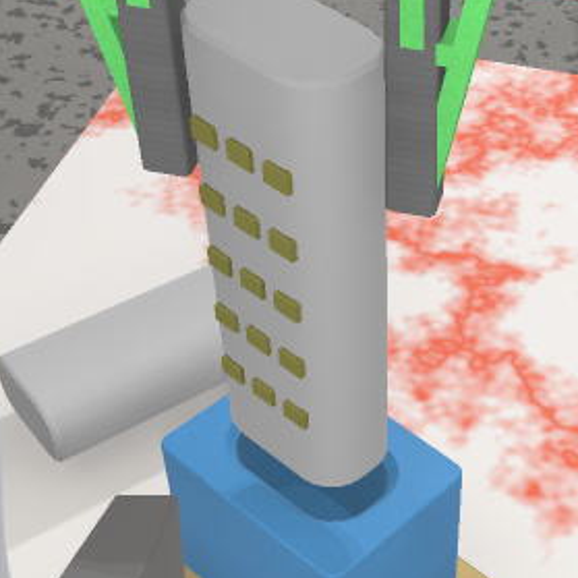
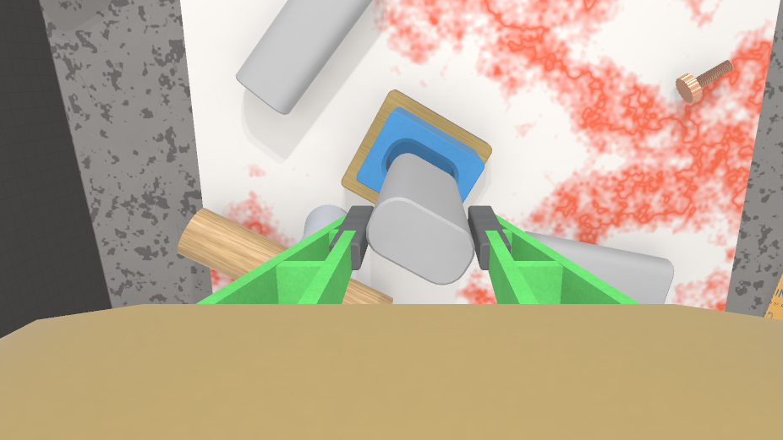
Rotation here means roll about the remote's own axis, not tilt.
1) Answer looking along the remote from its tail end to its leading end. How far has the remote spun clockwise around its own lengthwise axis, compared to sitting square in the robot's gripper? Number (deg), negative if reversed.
30

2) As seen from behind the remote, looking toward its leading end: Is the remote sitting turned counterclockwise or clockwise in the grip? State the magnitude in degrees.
30 degrees clockwise
